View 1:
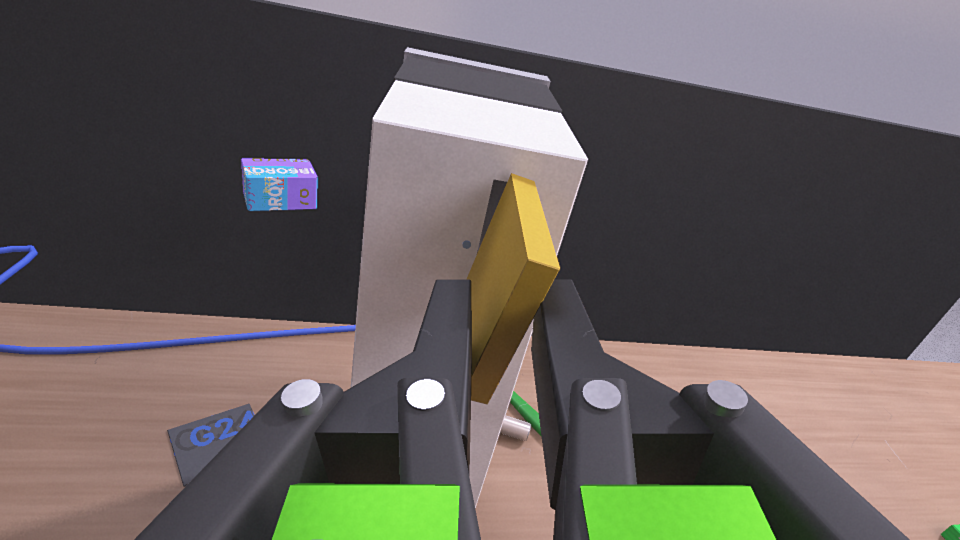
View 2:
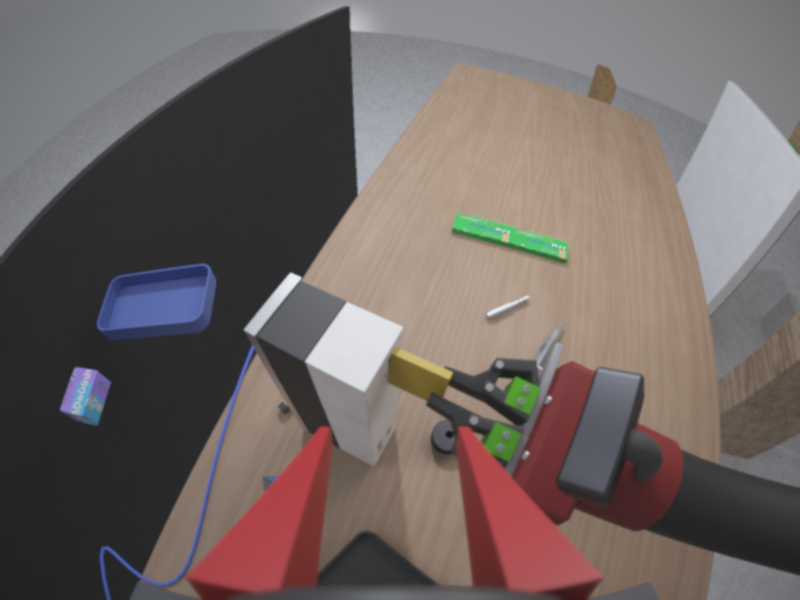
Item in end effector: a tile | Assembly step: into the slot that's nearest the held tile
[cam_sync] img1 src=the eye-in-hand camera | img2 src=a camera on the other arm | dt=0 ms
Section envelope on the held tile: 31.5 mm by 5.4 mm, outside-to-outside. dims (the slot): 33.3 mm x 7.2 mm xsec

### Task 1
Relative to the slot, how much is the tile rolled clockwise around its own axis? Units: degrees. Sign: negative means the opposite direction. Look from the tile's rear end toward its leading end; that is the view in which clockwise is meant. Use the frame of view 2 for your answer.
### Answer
9
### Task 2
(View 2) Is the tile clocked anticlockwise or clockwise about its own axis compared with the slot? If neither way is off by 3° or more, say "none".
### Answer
clockwise
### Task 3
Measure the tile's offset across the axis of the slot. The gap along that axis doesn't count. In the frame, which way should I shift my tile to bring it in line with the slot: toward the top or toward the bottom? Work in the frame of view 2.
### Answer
bottom
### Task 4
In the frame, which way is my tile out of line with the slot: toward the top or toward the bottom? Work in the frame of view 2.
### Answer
top
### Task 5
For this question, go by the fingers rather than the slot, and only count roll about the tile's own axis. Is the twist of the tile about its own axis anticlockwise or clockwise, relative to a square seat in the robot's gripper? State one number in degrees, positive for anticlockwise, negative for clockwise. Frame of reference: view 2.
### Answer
-20
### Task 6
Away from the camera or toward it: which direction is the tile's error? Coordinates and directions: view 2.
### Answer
Toward the camera.
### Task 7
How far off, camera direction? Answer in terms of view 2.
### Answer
2.7 mm too close to the camera.
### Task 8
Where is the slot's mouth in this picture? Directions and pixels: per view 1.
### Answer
(493, 248)
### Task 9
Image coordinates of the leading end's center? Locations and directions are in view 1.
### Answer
(496, 238)
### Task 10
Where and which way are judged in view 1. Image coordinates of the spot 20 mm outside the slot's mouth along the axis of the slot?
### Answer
(497, 297)
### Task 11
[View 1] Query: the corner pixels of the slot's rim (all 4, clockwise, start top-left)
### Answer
(493, 179), (526, 185), (494, 307), (465, 303)
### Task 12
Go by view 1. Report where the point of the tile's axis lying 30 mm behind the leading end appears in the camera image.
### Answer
(503, 317)
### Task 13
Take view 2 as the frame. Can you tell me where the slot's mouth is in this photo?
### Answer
(390, 367)
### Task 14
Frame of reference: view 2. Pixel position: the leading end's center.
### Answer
(390, 365)
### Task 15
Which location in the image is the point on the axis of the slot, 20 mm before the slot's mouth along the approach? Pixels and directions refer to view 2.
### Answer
(420, 381)
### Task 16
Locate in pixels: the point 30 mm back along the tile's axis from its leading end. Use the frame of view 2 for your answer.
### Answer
(436, 386)
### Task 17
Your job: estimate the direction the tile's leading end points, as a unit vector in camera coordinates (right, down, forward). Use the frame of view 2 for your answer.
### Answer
[-0.89, -0.38, 0.25]
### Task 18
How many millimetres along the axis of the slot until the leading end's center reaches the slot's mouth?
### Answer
0.1 mm
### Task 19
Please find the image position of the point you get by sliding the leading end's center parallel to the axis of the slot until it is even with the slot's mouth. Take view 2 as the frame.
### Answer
(390, 365)
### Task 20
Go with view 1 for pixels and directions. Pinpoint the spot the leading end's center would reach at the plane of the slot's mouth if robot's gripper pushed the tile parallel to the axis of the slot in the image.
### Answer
(496, 237)
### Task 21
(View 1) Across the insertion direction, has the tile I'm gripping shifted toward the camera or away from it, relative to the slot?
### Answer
It has shifted toward the camera.
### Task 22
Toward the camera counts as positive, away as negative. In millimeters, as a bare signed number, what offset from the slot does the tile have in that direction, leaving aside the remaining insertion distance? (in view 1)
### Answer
2.8
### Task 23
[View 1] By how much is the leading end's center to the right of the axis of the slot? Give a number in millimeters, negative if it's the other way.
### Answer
0.7
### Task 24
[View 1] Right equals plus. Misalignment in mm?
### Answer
0.7 mm
